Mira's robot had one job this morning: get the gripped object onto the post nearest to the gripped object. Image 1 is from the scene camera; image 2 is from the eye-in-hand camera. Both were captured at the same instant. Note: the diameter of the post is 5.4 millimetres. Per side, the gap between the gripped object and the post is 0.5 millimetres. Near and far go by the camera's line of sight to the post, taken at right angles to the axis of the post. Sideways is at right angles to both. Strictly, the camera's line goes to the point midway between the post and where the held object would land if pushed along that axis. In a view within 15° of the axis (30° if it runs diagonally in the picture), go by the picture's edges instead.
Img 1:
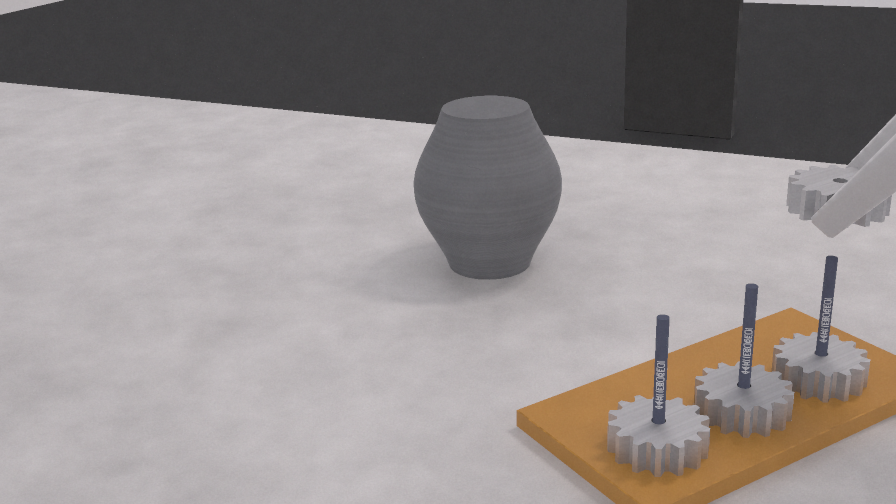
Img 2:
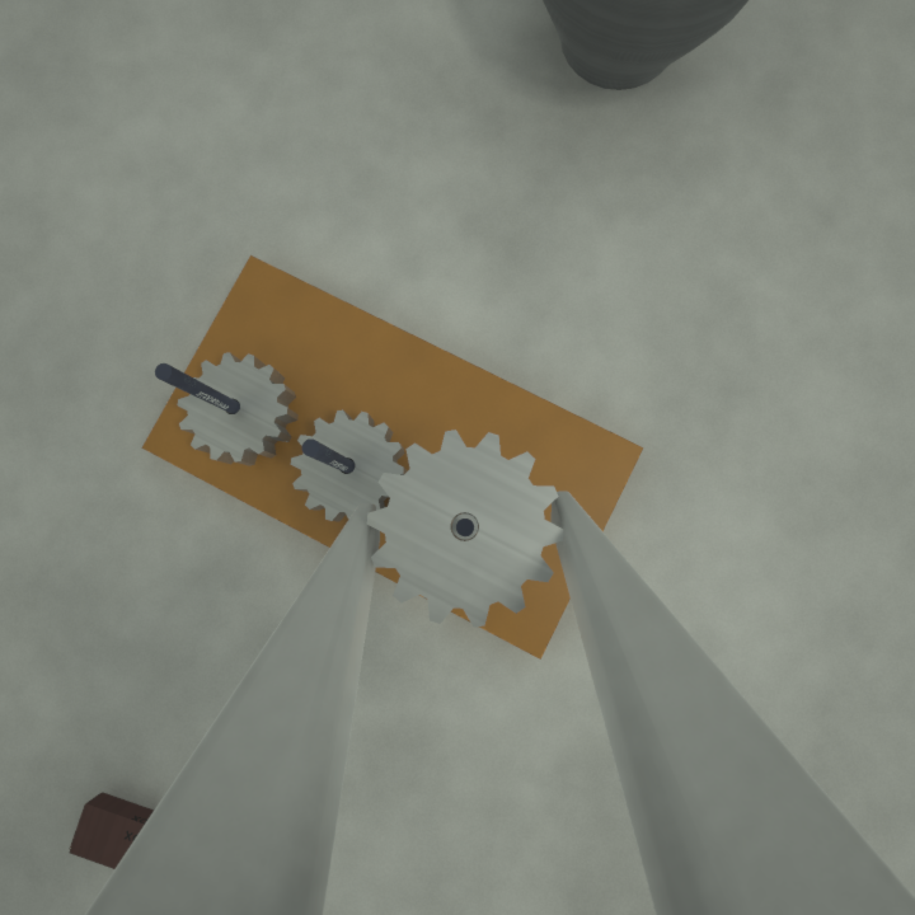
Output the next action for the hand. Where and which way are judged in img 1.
It's lined up and straight, so guide it straight on.
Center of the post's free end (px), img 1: [832, 257]
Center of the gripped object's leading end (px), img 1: [836, 209]
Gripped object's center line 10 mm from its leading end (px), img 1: [839, 189]
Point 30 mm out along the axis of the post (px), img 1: [838, 197]
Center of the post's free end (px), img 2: [465, 527]
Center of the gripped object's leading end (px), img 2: [465, 526]
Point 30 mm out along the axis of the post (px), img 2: [464, 527]
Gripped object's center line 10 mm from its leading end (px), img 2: [464, 526]
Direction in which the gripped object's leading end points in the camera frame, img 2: [0.03, 0.10, 0.99]
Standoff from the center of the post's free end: 24.1 mm
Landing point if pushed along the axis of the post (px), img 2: [465, 526]
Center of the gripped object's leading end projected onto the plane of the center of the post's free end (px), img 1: [831, 257]
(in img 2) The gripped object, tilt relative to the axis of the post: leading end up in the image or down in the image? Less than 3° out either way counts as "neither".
neither
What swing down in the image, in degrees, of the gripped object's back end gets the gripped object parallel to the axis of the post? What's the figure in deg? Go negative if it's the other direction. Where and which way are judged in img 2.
0
